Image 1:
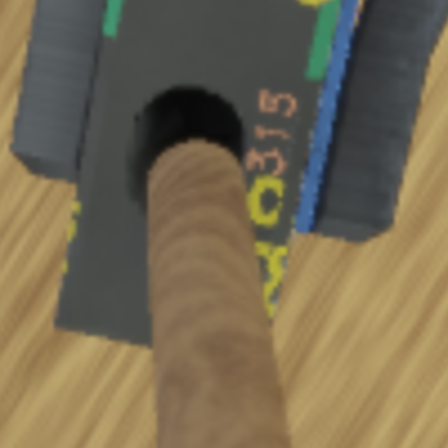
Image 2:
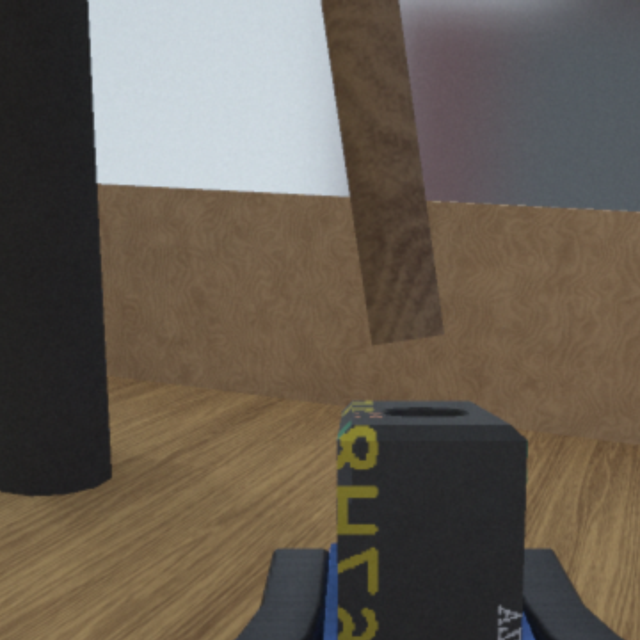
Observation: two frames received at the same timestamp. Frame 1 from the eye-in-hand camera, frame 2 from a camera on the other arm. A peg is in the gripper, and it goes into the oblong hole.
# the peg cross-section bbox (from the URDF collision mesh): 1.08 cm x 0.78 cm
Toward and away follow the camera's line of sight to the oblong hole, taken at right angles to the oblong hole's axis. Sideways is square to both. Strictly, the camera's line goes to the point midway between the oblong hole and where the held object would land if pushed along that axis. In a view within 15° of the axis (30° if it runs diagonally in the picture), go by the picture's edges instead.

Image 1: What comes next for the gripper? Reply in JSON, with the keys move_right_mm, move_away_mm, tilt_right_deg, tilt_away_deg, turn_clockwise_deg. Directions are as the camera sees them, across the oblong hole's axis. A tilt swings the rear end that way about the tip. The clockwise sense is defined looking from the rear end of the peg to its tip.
{"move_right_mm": -2.2, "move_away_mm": -0.8, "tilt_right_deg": -9, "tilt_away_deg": 1, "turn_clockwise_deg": 9}
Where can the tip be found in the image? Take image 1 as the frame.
(196, 205)
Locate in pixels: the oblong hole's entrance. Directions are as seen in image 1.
(185, 158)
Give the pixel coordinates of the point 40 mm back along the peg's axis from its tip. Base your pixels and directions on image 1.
(218, 409)
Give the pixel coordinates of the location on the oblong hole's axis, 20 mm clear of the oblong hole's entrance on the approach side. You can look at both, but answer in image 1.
(154, 230)
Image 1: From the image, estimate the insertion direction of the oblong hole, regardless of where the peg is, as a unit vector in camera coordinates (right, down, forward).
[0.14, -0.38, 0.92]
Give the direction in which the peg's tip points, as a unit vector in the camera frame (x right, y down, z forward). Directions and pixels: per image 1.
[-0.01, -0.41, 0.91]
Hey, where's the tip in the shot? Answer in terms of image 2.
(407, 340)
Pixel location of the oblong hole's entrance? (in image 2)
(424, 412)
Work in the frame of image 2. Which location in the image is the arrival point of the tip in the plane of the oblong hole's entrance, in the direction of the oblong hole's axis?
(406, 411)
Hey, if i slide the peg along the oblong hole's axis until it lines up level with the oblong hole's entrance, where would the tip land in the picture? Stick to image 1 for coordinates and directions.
(207, 177)
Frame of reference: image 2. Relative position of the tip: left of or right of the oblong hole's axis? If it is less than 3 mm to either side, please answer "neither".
neither
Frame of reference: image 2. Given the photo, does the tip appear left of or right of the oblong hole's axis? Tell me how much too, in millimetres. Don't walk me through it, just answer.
left, 2 mm
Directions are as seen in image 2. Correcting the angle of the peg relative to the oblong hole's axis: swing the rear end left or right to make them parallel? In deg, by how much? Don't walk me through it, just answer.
right, 9°
